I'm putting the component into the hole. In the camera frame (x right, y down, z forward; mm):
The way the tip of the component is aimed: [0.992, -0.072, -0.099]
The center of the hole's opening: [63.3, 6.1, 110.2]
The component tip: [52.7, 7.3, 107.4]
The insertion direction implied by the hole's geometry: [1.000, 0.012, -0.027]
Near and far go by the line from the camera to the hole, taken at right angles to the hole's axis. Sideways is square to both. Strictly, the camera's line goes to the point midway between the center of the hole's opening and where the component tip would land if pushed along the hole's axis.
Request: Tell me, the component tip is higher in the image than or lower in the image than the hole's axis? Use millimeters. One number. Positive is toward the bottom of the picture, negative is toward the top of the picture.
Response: 1.5

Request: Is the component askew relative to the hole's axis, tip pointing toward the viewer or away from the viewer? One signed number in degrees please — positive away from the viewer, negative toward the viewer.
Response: -4

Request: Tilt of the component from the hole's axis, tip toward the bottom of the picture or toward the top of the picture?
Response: Up

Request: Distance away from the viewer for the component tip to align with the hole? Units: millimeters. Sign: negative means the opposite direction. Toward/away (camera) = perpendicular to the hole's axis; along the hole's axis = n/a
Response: 3.0
